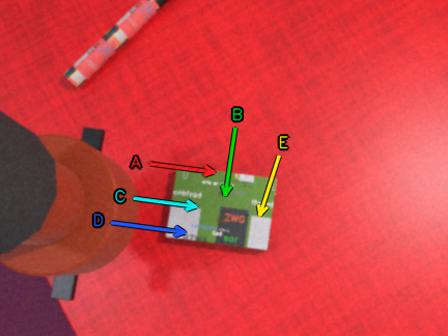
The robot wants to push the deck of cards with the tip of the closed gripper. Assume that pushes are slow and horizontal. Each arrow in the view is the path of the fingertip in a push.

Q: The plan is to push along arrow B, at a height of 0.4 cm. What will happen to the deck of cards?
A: It slides along with almost no turn.
